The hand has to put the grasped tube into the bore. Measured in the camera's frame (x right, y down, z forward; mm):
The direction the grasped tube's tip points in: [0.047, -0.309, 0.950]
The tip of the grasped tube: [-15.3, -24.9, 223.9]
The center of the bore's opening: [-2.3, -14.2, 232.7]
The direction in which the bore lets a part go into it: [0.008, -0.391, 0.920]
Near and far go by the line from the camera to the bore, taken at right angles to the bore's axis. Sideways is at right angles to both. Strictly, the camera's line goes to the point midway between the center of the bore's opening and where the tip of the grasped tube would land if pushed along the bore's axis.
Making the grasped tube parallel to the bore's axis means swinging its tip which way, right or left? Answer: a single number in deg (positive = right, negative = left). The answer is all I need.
-3
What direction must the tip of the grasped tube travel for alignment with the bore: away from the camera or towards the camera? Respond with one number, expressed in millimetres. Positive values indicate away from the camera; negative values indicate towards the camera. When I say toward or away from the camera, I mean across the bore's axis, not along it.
11.3
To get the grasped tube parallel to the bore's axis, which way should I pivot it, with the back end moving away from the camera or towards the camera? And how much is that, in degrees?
Away, 5°
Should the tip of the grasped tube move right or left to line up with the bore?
Right
